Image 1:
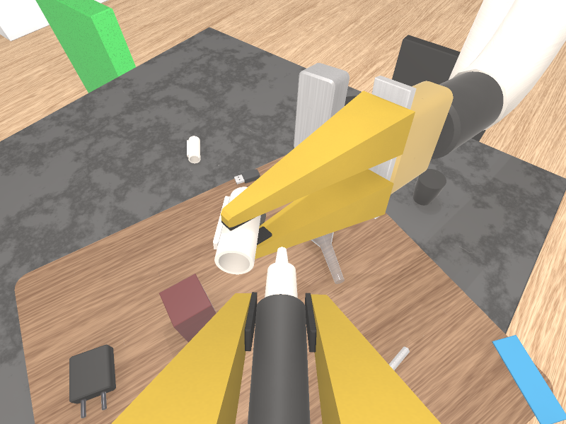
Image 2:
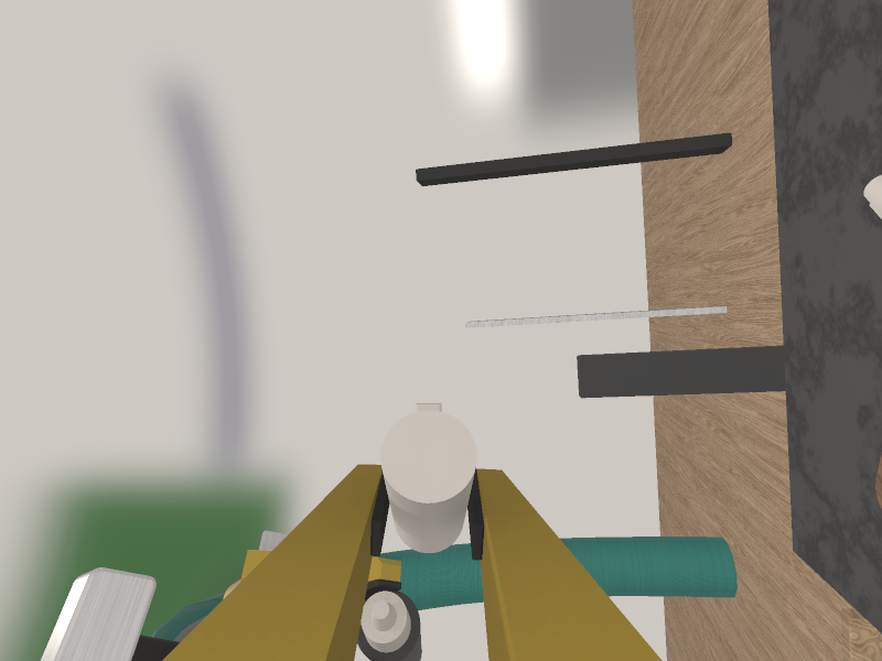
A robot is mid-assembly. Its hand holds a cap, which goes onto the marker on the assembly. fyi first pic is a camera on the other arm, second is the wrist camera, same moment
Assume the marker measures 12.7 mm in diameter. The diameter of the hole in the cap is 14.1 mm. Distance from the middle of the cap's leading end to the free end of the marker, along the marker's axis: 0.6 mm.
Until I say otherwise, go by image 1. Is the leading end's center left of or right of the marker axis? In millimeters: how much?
left, 20.3 mm
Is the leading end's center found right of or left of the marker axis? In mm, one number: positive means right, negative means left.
-20.3
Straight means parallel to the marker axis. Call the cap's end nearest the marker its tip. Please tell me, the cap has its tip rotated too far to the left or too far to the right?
Too far to the left.
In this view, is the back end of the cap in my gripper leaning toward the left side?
No
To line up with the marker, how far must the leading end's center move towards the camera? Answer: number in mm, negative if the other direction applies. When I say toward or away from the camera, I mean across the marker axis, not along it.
12.1
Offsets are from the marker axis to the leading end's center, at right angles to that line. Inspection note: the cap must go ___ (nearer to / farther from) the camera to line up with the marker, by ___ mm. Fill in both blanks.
Nearer to, 12.1 mm
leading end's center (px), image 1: (234,262)
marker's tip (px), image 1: (282,250)
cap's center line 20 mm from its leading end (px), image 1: (240,230)
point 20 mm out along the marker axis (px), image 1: (282,217)
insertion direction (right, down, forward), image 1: [-0.01, 0.68, -0.73]
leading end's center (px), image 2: (429,516)
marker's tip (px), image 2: (380,609)
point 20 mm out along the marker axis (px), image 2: (374,594)
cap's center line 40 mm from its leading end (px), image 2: (428,460)
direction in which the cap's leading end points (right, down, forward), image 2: [-0.02, 0.56, 0.83]
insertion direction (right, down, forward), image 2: [-0.03, 0.59, 0.81]
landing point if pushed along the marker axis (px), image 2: (429,516)
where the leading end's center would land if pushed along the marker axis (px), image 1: (234,264)
